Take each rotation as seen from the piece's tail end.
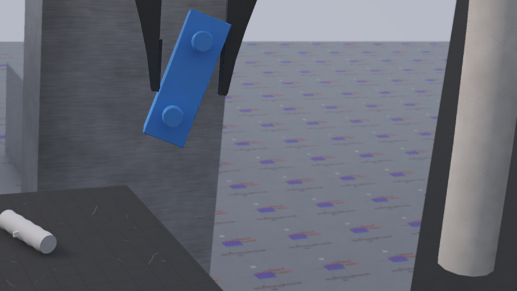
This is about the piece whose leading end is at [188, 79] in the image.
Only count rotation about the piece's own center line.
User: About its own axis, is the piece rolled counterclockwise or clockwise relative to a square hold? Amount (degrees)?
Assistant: 18° counterclockwise
